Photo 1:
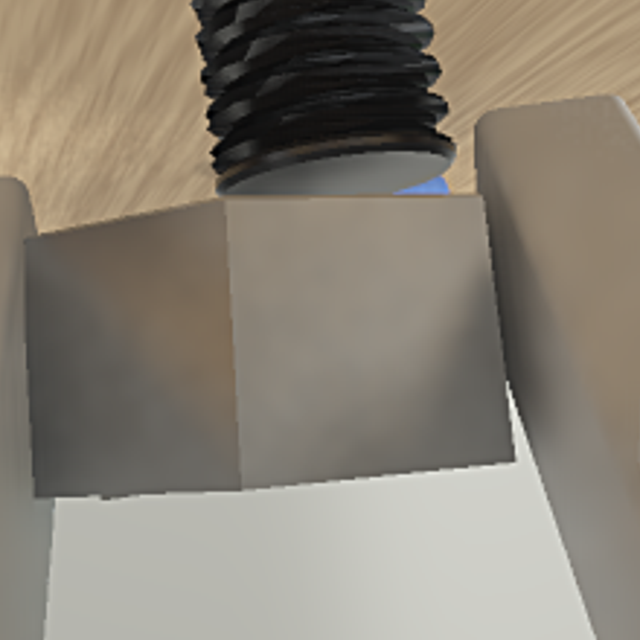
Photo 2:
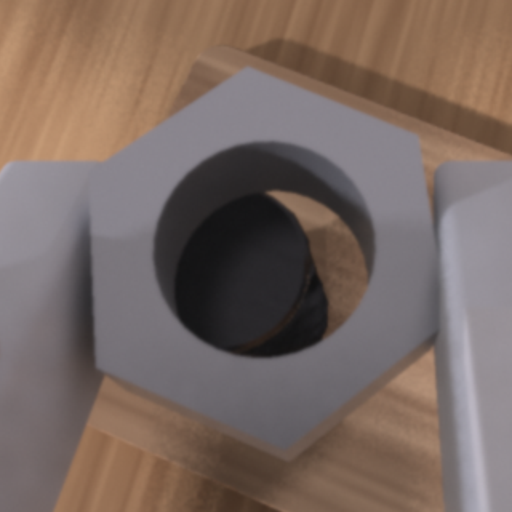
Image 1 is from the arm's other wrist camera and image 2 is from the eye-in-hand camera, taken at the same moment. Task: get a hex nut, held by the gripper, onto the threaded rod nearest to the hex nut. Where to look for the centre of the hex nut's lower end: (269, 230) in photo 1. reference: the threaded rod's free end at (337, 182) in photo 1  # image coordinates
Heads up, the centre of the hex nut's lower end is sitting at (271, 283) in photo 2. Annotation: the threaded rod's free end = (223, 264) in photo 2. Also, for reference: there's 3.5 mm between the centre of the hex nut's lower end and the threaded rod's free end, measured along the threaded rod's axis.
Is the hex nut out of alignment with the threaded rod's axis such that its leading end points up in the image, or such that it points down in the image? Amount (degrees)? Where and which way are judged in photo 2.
down, 2°
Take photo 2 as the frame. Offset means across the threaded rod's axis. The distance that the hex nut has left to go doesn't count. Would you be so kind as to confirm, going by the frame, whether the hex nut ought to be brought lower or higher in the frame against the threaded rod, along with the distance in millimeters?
Higher, 2.7 mm
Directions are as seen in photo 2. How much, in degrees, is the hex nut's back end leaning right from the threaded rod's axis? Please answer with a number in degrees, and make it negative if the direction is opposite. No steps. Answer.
4
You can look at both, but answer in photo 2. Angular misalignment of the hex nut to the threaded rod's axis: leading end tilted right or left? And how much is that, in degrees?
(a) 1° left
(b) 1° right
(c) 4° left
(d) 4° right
c
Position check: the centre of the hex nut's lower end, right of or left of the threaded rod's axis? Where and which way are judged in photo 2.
right
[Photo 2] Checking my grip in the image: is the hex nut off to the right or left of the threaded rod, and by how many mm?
Right, 5.8 mm
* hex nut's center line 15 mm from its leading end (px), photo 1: (283, 443)
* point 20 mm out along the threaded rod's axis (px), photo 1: (378, 452)
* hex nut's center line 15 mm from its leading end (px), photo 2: (266, 250)
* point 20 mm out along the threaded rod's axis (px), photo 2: (194, 225)
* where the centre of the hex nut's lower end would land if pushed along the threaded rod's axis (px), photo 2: (274, 289)
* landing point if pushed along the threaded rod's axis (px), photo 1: (263, 185)
